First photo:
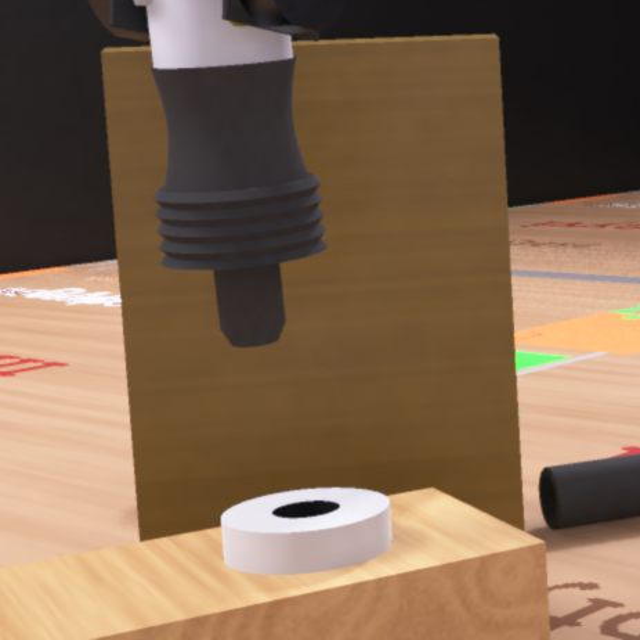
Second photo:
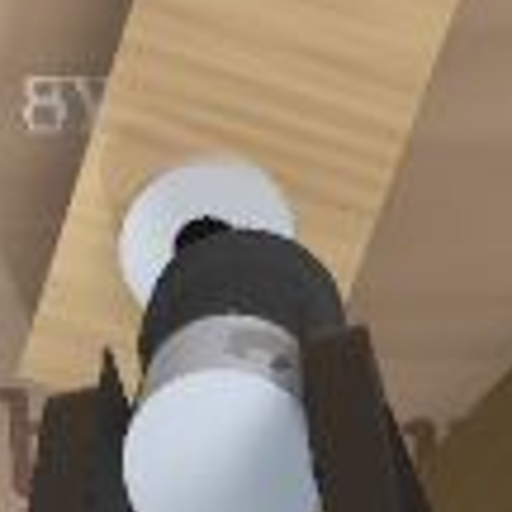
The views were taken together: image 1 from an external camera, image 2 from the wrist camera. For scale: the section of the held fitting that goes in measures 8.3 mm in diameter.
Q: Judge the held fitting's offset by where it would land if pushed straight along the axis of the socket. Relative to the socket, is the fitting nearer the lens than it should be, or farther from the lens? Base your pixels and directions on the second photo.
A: Nearer
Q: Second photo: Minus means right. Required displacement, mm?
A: 5.3 mm
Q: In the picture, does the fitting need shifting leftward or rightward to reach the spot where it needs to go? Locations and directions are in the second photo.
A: It needs shifting leftward.
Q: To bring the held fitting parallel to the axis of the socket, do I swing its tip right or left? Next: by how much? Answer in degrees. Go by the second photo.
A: 2° left
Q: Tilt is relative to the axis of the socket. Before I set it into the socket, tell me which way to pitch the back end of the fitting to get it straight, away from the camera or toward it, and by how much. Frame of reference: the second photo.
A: Away from the camera by 4°
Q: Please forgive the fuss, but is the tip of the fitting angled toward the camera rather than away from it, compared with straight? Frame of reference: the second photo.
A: No
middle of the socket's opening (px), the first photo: [306, 509]
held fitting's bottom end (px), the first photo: [254, 341]
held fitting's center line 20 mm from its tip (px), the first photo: [238, 189]
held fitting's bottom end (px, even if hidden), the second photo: [250, 295]
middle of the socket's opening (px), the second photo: [207, 250]
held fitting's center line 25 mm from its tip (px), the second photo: [239, 366]
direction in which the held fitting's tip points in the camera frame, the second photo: [0.08, -0.28, 0.96]
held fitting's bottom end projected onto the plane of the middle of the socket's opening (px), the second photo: [253, 234]
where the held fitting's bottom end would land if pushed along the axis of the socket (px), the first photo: [266, 507]
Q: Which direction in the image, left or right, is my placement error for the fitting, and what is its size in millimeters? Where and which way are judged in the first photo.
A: Left, 5.0 mm
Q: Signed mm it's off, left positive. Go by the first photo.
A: 5.0 mm
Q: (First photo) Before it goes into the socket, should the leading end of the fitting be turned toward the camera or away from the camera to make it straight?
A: toward
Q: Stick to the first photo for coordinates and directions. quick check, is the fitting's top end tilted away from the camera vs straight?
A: no
